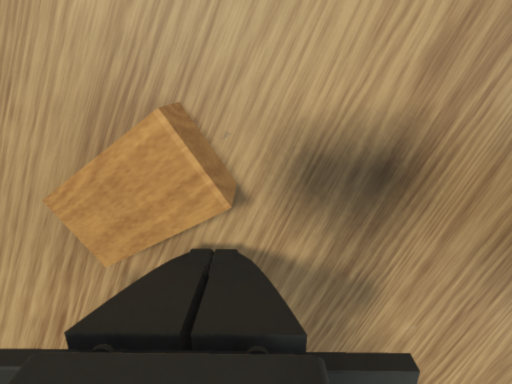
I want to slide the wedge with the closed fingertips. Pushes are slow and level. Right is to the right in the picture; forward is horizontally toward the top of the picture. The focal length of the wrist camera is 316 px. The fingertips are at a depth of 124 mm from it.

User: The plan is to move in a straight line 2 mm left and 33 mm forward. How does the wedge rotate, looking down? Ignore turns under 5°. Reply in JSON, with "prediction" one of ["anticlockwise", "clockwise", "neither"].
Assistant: {"prediction": "anticlockwise"}

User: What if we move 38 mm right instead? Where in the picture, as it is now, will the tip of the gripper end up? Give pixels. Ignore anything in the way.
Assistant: [312, 263]

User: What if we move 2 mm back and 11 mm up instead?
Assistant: [210, 286]
